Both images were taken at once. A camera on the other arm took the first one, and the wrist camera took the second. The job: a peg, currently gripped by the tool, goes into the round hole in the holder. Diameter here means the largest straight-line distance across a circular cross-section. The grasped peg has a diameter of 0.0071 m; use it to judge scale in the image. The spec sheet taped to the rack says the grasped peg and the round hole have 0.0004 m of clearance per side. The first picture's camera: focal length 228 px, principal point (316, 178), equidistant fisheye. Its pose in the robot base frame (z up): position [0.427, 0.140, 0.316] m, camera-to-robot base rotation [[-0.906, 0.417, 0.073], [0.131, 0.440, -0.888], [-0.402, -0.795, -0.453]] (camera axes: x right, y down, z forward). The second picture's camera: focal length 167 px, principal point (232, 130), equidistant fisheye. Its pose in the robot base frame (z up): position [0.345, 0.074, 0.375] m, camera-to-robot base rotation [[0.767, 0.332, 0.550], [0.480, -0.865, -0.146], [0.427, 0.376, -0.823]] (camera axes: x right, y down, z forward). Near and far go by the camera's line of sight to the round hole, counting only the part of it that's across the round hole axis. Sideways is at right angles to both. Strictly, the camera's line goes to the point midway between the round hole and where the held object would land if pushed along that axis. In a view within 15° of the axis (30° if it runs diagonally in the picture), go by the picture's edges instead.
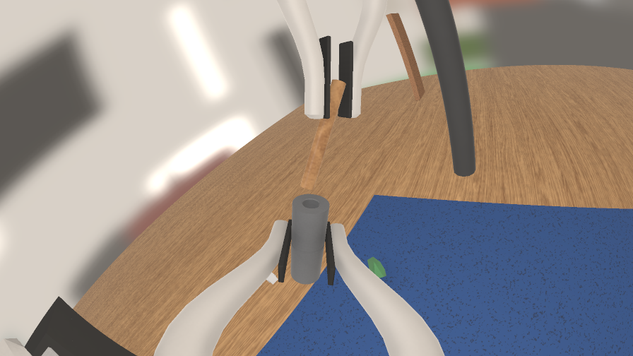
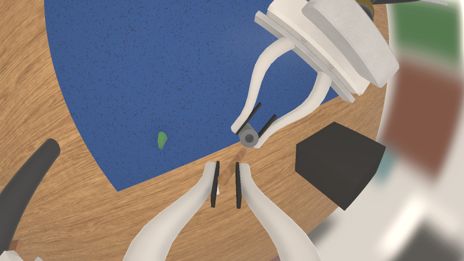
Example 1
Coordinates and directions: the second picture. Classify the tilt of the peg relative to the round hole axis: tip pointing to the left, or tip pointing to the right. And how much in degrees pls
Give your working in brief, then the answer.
Tip at (243, 151)
50 mm back along its center line: (224, 177)
If it were straight, that would be at (249, 174)
The difference has a component of 24.7 px to the left
At about 1.57 px/mm, that's 24.7 / 1.57 = 15.7 mm
Its back end leans asin(15.7 / 50) = 18° that way, so its tip points to the right
Answer: 18° right

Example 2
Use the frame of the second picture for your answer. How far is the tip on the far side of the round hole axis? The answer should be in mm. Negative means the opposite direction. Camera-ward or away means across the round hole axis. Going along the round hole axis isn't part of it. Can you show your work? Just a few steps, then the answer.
The second picture: tip at (243, 151), round hole at (249, 138)
The first picture: tip at (306, 187), round hole at (311, 203)
Let g be the gap along the axis, d the offset away from the second picture's camera, and s the offset to the right in the second picture
s ≈ -9.0 mm
In the second picture it looks 7.8 mm out along the axis: 0.25 g + 0.96 d + 0.12 s = 7.8
In the first picture it looks 7.9 mm out along the axis: 0.85 g + 0.28 d - 0.45 s = 7.9
Solving: g = 1.6 mm, d = 8.8 mm
Answer: 8.8

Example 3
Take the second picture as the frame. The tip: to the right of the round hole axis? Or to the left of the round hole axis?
left

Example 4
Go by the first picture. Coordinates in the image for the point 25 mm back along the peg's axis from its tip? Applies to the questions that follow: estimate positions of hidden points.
(321, 139)

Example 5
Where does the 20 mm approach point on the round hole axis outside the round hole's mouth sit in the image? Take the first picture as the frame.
(314, 162)

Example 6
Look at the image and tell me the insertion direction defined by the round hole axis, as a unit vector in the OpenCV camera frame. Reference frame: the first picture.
[-0.08, 0.90, 0.43]

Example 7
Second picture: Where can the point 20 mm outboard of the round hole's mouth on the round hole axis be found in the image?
(252, 144)

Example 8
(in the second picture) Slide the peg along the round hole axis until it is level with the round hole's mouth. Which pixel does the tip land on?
(243, 150)

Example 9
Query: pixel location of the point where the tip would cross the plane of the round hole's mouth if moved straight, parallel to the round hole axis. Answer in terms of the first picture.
(306, 190)

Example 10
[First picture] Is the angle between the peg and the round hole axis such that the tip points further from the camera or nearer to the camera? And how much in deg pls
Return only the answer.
14° nearer
